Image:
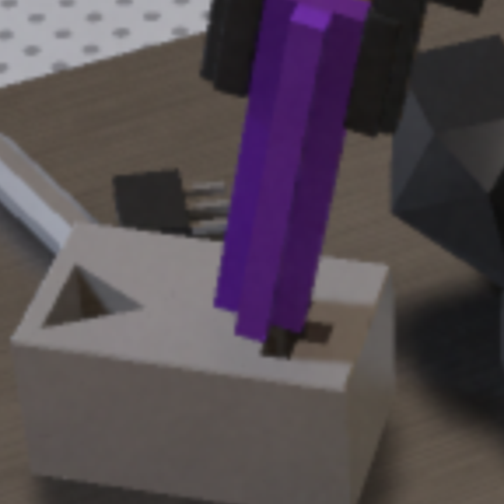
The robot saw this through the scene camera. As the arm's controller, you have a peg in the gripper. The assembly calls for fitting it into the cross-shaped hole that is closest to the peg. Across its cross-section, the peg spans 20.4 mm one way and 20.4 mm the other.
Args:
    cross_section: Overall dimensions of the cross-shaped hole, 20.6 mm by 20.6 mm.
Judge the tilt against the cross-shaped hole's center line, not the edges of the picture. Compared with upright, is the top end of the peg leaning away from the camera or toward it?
toward

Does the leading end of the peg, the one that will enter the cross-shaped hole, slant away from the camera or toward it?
away

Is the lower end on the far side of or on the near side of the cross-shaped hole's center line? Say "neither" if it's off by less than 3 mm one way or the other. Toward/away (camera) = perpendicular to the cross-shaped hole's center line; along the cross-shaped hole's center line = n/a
neither

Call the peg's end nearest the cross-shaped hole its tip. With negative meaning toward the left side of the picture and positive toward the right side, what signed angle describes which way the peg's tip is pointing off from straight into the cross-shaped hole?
-11°

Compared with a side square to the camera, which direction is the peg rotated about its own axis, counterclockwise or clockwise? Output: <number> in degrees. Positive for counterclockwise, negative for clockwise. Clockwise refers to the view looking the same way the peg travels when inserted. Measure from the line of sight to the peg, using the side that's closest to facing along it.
-8

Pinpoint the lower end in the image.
(260, 310)

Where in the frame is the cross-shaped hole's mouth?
(286, 328)

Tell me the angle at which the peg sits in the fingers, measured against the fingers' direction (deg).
0

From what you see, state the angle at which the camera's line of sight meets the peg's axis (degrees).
48

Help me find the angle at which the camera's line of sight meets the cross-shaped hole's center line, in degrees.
50

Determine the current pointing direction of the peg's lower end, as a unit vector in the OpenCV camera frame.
[-0.23, 0.69, 0.69]

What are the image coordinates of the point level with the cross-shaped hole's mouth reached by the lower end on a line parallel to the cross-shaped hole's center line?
(261, 325)
